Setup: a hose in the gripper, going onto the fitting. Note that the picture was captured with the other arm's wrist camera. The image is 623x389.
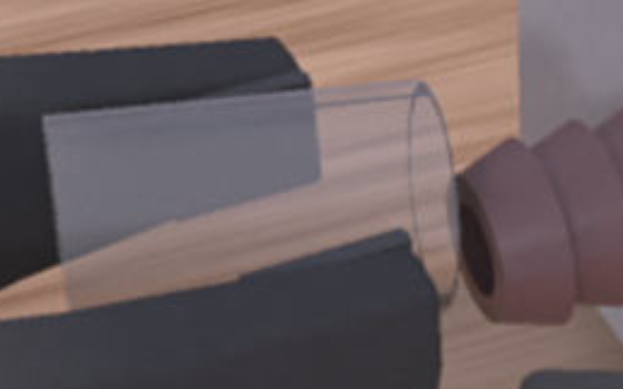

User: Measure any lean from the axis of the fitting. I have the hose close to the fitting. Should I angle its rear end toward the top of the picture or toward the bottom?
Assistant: Bottom
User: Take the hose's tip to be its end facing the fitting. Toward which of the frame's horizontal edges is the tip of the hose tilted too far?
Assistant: Toward the bottom edge
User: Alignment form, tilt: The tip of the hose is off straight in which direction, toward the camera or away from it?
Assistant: The tip is off straight by 4° toward the camera.
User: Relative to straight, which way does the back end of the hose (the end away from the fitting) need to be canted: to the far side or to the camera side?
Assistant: Camera side
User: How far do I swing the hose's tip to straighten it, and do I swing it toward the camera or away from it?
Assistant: 4°, away from the camera
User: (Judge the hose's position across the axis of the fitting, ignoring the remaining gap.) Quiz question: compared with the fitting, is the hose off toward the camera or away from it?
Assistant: Toward it
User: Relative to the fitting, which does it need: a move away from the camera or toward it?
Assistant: away
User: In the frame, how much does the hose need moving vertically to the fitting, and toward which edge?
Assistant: 5.5 mm, toward the bottom edge
